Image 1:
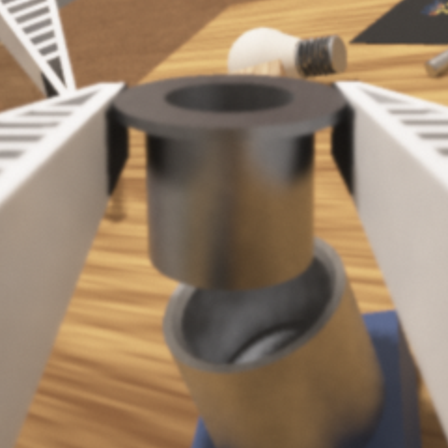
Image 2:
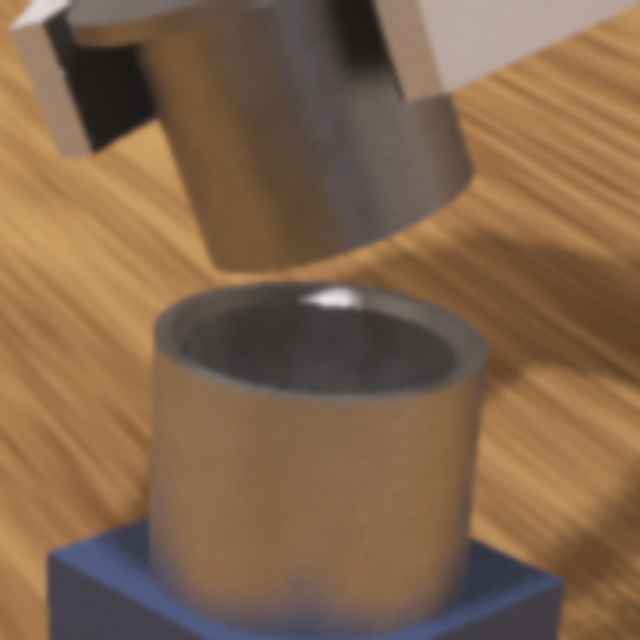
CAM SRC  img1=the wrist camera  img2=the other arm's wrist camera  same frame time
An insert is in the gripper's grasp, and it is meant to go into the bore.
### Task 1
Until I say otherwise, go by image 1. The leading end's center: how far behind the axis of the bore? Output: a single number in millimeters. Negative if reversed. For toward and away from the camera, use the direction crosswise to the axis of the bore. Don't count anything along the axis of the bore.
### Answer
-2.8

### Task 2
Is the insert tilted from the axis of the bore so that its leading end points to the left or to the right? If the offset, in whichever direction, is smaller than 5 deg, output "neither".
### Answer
left

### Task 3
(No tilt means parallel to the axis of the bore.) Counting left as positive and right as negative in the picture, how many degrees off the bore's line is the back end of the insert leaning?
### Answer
-21°

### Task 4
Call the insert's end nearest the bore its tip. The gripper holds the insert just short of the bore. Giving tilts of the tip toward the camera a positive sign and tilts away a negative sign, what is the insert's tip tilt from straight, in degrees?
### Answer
+6°

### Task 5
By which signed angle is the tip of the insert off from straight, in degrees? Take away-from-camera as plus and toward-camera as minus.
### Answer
-6°

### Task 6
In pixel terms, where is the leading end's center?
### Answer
(230,248)

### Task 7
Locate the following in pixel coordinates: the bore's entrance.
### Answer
(252,293)

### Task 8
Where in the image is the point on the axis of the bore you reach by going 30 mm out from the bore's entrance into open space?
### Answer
(194,156)

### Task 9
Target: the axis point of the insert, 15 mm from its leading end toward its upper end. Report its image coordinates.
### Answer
(230,165)

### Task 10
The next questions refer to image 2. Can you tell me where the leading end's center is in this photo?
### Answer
(340,214)

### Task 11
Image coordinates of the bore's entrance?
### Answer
(320,337)

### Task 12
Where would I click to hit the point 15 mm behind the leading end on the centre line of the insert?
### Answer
(293,72)

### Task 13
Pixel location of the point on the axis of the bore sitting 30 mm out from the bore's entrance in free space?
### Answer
(338,44)

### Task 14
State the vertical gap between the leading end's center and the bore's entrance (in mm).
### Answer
12.4 mm

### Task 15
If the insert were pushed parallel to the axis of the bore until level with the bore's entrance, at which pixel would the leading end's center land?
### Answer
(333,330)

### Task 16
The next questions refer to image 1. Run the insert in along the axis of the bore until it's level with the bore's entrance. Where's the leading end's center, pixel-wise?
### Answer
(253,303)

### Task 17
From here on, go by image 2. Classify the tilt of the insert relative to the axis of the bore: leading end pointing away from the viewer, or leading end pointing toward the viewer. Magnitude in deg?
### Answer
toward, 1 deg
